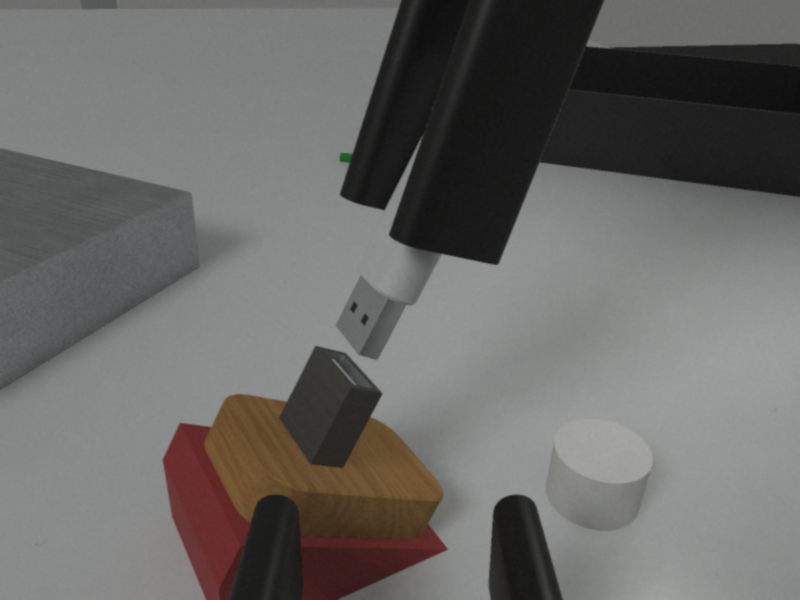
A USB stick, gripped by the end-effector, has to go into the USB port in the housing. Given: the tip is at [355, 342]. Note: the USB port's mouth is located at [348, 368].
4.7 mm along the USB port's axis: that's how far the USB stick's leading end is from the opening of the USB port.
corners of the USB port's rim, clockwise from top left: [324, 350], [343, 354], [373, 388], [353, 384]
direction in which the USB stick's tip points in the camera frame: [-0.45, 0.87, 0.22]
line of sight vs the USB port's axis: 71°
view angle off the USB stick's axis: 73°
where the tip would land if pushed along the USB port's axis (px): [344, 363]
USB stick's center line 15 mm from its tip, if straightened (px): [391, 272]
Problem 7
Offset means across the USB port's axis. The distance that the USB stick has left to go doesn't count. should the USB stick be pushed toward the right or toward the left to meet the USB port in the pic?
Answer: toward the right
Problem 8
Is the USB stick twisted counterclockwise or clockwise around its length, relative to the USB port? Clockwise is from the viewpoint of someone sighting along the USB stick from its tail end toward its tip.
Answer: clockwise
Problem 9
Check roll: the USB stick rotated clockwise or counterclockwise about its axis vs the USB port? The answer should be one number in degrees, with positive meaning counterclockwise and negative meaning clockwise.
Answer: -6
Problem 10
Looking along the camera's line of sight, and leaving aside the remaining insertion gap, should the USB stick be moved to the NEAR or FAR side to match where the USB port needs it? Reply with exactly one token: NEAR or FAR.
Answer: NEAR
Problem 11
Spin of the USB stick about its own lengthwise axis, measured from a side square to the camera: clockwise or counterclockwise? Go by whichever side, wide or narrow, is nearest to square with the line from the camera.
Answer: counterclockwise
